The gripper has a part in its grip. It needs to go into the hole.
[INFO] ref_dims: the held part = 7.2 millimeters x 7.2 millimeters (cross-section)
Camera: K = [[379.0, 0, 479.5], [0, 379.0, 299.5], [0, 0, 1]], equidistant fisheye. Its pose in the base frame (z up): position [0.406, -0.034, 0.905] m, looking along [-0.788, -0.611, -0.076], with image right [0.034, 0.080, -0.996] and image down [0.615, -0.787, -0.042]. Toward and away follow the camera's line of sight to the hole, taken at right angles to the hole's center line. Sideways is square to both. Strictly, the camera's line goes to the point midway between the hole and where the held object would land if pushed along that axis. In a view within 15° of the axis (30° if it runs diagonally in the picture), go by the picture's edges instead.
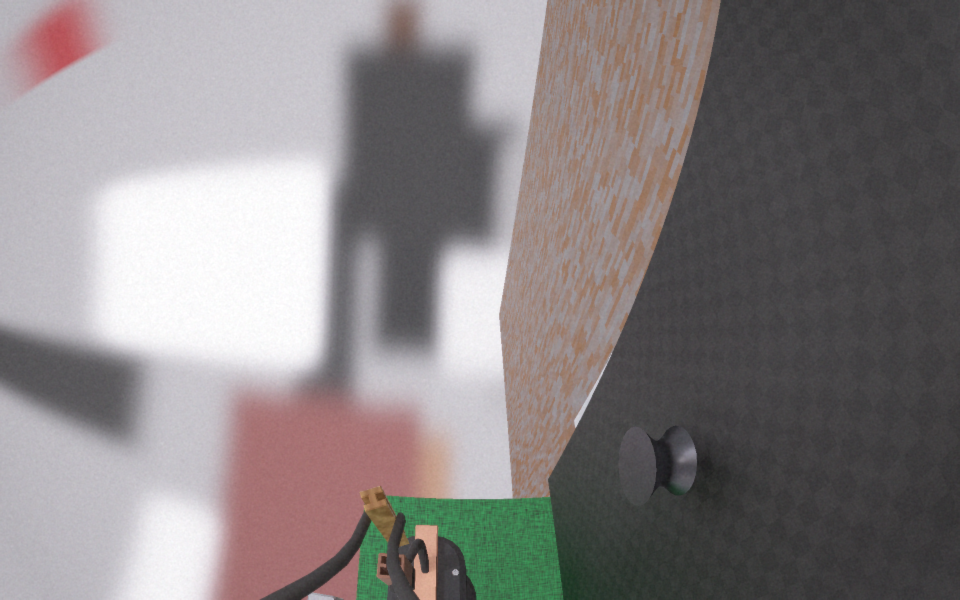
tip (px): x=398, y=538
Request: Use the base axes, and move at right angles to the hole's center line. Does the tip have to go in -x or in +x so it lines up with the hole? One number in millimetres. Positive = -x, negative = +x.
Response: -12
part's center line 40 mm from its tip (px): x=376, y=504
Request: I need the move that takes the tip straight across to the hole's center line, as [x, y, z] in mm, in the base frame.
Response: [12.2, -0.2, 2.3]
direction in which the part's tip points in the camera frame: [-0.01, 0.79, 0.62]
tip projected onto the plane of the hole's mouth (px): x=398, y=538
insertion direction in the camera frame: [-0.01, 0.79, 0.62]
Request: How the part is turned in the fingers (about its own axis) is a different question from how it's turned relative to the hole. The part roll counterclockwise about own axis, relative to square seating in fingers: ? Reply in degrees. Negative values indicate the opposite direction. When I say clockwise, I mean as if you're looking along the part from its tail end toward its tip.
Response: 23
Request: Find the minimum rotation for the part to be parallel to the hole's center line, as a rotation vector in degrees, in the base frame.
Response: [0, 0, 0]
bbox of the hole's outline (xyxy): [380, 555, 401, 576]
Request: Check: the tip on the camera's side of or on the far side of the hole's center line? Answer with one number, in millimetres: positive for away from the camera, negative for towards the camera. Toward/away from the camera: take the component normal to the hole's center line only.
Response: 8
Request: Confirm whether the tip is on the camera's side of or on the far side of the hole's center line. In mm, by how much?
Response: far side, 8 mm
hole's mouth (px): x=390, y=565
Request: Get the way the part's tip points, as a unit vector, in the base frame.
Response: [0.00, -1.00, -0.07]
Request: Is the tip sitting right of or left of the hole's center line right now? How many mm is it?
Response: right, 10 mm
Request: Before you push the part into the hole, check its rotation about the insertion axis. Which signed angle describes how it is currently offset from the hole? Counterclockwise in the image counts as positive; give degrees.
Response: +23°
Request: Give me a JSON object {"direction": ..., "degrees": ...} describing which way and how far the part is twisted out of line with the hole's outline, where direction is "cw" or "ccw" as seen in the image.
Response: {"direction": "ccw", "degrees": 23}
